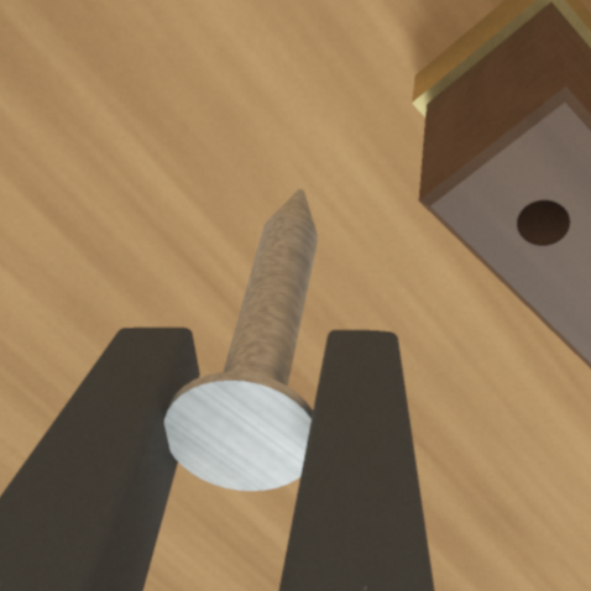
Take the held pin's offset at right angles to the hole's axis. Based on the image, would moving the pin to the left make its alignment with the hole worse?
Yes
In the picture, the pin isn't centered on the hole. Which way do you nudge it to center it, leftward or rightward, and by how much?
Rightward, 24.9 mm
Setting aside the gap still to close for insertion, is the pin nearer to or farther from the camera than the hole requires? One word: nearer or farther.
nearer
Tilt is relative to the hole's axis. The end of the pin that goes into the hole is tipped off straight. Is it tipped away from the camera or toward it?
toward
